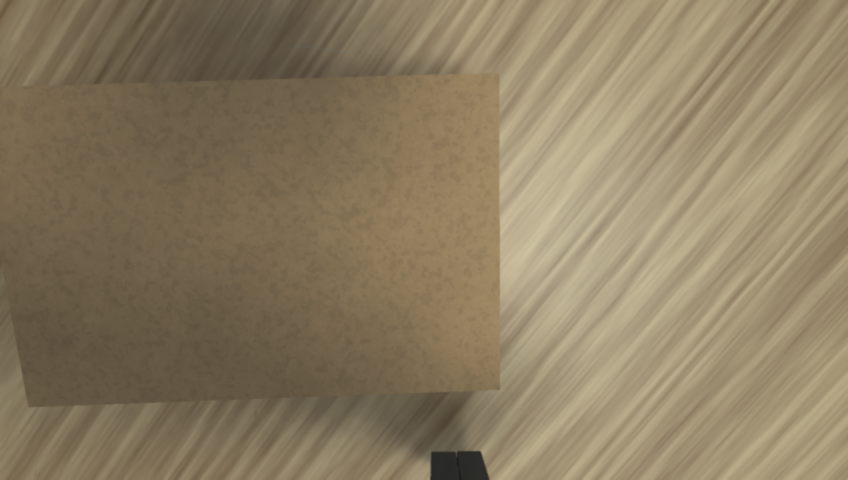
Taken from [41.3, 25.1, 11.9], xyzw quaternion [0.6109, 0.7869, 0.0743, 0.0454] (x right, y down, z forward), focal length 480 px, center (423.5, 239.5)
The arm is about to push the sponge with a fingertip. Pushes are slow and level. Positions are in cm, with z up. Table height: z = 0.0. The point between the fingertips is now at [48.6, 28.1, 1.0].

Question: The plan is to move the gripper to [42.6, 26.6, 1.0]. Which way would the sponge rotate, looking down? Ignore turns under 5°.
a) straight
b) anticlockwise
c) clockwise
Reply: b

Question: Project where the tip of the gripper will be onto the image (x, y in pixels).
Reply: [461, 226]
